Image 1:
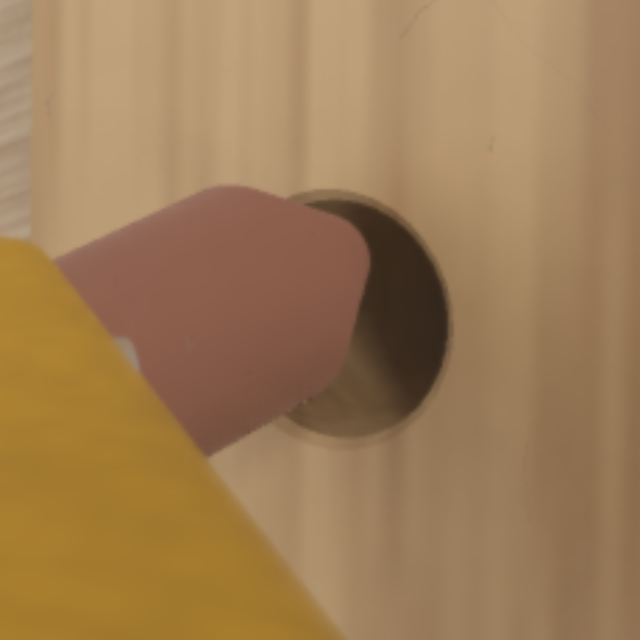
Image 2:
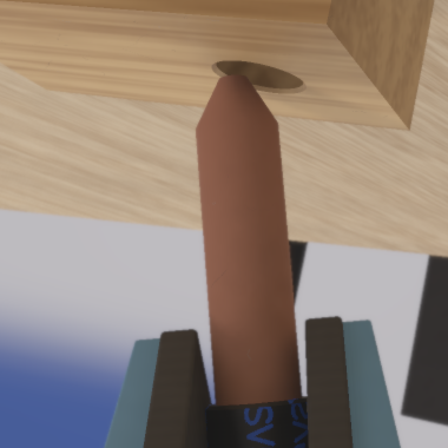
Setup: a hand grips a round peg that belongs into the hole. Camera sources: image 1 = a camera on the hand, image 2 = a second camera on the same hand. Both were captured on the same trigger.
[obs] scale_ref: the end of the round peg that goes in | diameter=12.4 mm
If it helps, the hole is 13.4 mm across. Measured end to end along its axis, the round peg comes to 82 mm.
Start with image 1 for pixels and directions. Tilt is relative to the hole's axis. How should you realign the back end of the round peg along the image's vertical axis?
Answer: Tilt it up
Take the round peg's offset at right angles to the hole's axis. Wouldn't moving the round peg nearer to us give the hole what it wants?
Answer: No
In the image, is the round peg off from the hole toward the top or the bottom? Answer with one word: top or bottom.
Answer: top
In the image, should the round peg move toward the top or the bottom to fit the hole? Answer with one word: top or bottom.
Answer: bottom
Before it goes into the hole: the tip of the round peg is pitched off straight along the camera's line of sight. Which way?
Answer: Toward the lens
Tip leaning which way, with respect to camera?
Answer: Toward the camera.
